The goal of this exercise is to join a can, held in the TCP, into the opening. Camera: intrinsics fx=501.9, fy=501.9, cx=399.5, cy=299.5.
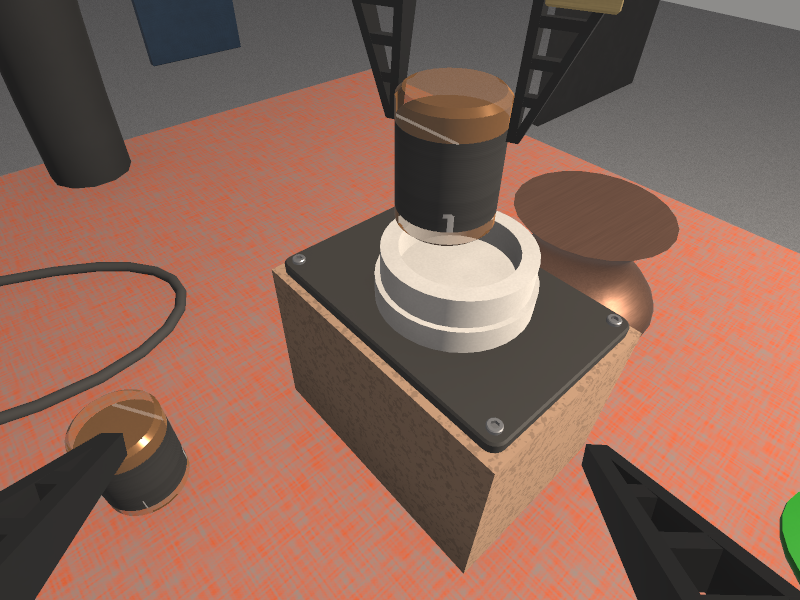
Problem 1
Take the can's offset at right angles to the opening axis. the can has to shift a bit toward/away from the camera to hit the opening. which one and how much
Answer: toward, 5 mm
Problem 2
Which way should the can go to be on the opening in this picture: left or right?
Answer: right
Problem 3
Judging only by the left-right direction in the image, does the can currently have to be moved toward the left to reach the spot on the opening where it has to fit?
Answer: No
